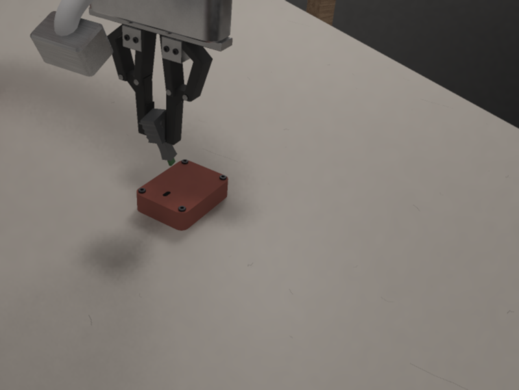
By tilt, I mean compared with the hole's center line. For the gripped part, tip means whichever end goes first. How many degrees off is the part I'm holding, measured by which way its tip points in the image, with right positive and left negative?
18°
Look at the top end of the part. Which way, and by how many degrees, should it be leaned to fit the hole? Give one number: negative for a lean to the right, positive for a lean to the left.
-18°
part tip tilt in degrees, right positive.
18
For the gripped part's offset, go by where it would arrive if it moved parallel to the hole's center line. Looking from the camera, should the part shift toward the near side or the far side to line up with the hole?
Near side
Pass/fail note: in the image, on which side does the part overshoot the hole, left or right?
Right
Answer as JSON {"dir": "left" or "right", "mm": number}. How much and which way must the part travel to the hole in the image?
{"dir": "left", "mm": 4.9}
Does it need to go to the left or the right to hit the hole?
left
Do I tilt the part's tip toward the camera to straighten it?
Yes.
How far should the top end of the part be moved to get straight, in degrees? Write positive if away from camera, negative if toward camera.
+3°
